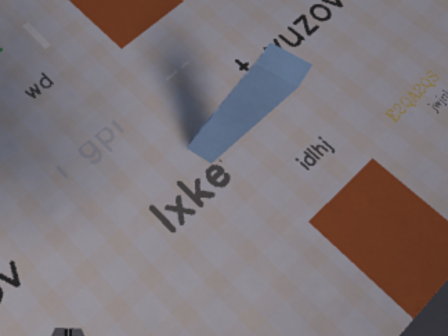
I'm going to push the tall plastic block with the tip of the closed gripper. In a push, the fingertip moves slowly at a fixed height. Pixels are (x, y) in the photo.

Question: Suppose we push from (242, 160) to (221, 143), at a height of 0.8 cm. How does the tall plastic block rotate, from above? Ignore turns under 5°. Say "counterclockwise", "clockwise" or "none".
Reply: counterclockwise
